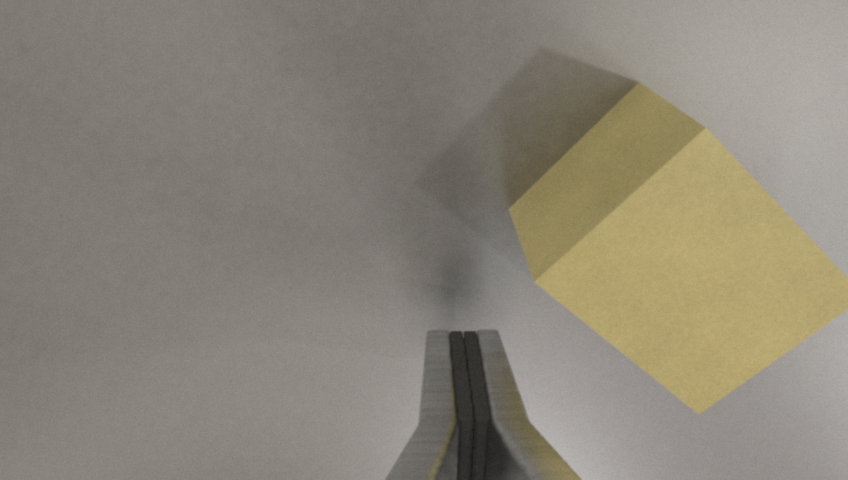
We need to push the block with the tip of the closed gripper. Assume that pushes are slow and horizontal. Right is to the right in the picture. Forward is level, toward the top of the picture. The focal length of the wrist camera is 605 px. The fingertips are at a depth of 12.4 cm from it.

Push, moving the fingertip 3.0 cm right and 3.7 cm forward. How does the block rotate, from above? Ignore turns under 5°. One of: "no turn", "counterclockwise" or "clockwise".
clockwise

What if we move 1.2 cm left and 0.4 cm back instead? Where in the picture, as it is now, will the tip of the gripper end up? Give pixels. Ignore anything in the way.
(401, 383)

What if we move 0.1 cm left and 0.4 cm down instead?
(457, 354)
